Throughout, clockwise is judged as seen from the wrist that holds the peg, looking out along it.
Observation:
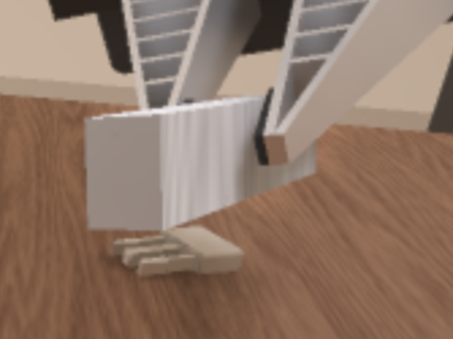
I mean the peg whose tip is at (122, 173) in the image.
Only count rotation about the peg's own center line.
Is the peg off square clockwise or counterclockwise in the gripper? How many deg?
Counterclockwise, 4°
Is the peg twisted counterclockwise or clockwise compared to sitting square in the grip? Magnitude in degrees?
Counterclockwise, 4°
